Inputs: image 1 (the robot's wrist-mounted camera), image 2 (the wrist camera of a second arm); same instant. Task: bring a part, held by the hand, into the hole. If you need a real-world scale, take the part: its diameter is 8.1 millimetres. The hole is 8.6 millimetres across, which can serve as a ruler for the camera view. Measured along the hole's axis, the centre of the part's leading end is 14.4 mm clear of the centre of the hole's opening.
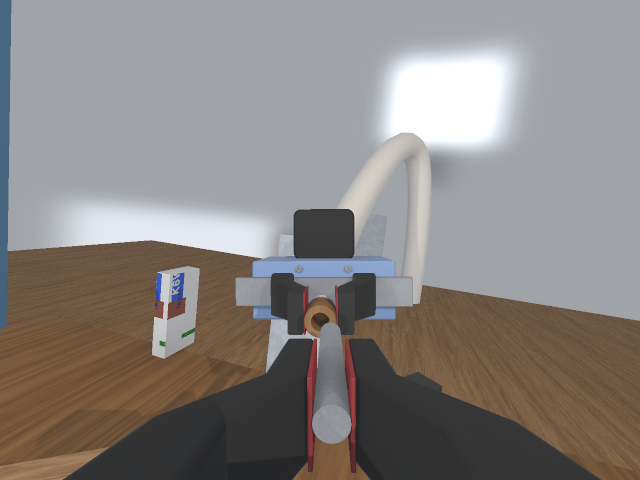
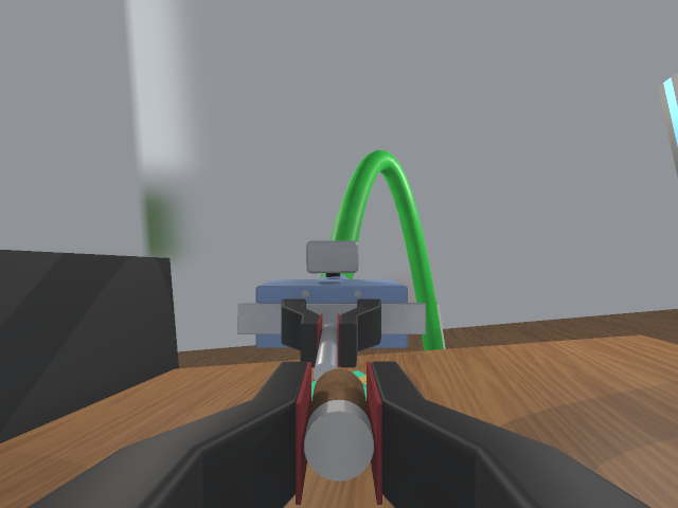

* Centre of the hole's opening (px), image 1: (320, 321)
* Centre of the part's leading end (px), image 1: (330, 332)
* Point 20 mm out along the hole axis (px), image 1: (318, 337)
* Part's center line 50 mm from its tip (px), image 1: (331, 403)
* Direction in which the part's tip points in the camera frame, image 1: [0.03, -0.01, 1.00]
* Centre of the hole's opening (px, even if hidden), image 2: (339, 393)
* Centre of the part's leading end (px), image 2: (325, 374)
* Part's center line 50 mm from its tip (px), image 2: (329, 335)
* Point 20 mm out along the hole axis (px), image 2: (339, 368)
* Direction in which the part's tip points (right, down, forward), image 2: [0.00, 0.00, -1.00]
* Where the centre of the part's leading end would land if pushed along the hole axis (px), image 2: (323, 393)
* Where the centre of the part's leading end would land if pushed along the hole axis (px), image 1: (330, 322)
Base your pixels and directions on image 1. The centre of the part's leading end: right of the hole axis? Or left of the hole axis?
Right
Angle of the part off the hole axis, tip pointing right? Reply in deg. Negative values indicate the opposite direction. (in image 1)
0
